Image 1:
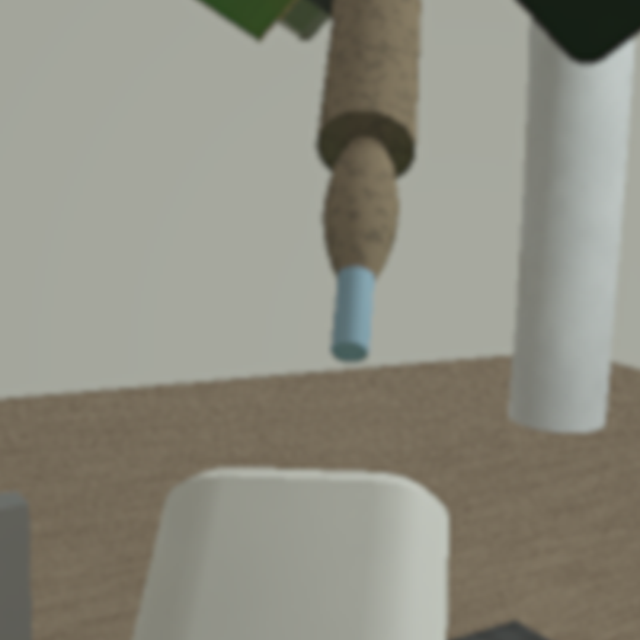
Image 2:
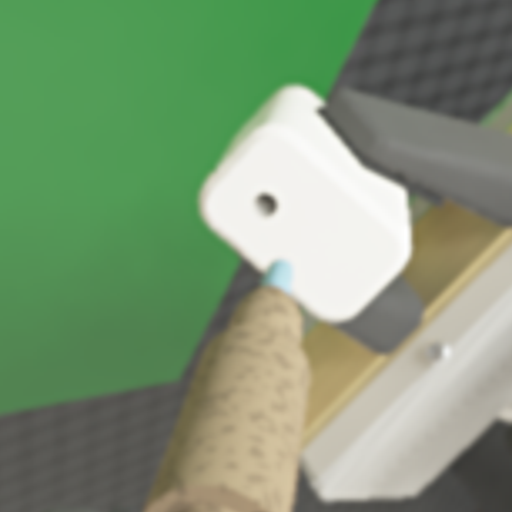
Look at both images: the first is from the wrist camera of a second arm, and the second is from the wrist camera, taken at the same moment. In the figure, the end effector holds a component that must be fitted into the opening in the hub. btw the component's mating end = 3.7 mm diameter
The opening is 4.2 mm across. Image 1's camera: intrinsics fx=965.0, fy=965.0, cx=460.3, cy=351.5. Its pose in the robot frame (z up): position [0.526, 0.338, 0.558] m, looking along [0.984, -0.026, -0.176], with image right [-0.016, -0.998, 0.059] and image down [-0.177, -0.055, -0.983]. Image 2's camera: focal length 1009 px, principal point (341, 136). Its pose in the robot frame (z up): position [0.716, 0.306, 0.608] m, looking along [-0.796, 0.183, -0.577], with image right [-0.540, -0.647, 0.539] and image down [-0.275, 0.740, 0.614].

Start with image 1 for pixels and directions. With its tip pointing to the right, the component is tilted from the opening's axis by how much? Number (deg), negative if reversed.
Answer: 2

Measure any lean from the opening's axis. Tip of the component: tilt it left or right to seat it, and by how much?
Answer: Left by 2°

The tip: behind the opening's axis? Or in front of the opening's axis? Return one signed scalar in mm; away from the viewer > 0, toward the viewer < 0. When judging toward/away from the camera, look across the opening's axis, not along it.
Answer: -5

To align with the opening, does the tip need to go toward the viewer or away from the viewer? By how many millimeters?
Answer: 5 mm away

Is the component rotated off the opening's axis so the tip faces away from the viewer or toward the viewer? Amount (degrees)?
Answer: 1 degree away

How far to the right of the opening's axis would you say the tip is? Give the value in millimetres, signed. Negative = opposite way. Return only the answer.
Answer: 0
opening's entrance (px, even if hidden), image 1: (314, 591)
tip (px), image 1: (349, 353)
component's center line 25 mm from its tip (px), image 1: (364, 166)
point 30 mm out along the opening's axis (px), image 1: (349, 314)
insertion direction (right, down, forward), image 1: [-0.03, 0.79, -0.61]
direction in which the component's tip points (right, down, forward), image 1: [0.00, 0.81, -0.59]
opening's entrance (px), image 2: (265, 205)
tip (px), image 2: (280, 270)
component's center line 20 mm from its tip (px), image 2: (262, 341)
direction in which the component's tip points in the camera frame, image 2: [0.04, -0.25, 0.97]
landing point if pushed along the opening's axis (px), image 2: (294, 220)
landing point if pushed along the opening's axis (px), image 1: (323, 568)

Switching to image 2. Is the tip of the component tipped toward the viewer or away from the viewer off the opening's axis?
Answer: toward
